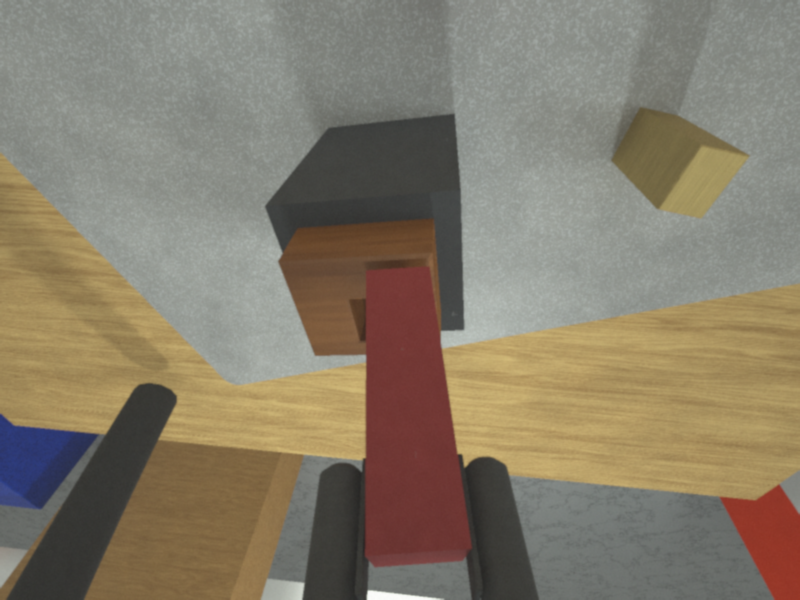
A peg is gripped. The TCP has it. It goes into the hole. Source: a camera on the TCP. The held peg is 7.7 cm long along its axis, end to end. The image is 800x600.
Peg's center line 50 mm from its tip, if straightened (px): (380, 415)
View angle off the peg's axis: 48°
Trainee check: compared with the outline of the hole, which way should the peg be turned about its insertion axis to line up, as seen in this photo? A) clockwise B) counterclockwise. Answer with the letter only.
B
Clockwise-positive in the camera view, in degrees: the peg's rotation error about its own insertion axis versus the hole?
5°
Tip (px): (399, 289)
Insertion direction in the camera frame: [0.09, -0.64, 0.77]
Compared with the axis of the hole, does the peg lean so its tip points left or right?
Left
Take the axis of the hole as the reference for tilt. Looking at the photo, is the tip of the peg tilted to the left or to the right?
To the left.
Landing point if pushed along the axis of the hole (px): (400, 277)
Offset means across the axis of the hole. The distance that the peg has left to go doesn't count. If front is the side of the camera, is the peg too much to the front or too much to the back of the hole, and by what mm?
Too much to the front, 23 mm.
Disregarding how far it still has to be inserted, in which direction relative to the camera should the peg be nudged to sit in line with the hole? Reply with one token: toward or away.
away
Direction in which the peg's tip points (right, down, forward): [-0.06, -0.76, 0.64]
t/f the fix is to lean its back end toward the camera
true
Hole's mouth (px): (381, 321)
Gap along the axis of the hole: 7 mm
